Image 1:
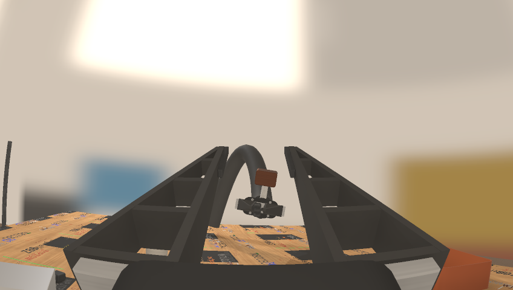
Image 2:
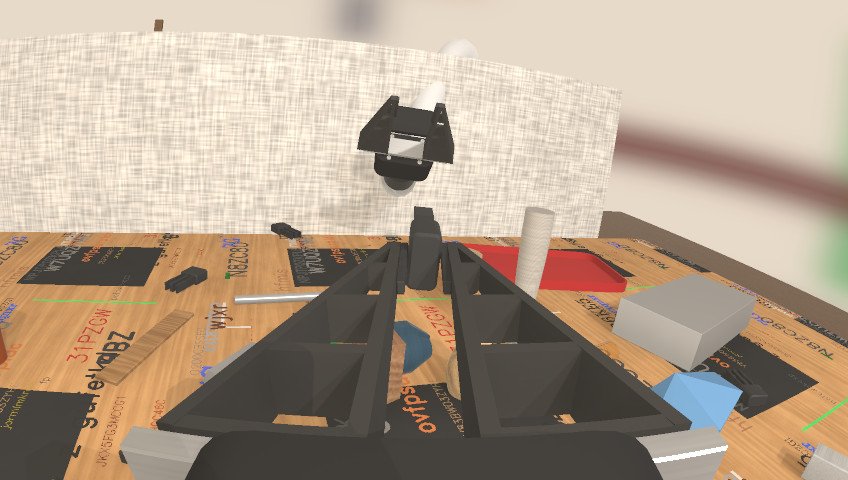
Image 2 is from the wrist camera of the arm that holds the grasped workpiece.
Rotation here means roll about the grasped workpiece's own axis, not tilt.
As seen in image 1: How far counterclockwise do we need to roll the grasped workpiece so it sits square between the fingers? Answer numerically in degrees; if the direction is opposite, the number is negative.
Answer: -6

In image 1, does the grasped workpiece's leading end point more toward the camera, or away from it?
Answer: Toward

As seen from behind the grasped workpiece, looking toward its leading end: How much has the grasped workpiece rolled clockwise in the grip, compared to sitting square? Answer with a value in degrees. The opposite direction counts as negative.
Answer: +6

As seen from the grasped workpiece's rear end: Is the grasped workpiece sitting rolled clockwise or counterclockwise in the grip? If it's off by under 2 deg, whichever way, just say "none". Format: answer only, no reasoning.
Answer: Clockwise
